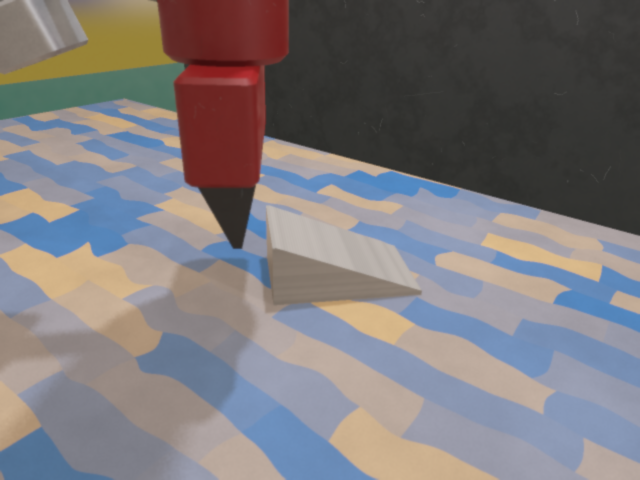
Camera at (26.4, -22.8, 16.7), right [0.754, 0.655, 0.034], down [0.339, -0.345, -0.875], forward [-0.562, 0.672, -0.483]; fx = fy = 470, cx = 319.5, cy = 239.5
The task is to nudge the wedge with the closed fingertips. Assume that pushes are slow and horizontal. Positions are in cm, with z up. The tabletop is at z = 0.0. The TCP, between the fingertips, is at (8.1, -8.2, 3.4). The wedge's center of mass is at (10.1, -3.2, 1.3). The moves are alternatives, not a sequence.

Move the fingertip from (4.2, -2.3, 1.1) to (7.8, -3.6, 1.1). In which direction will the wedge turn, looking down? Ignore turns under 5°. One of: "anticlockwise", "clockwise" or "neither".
anticlockwise

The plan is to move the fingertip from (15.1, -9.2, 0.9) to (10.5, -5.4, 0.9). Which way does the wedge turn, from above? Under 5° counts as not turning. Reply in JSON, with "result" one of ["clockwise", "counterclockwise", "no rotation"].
{"result": "clockwise"}

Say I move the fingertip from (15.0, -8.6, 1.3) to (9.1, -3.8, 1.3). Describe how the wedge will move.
It slides, and turns clockwise by about 35° (seen from above).

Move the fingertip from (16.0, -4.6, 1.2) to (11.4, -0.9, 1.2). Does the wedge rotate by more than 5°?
Yes

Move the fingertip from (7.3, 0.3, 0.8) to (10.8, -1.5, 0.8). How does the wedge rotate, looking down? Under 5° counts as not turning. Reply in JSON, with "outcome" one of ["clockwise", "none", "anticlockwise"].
{"outcome": "clockwise"}
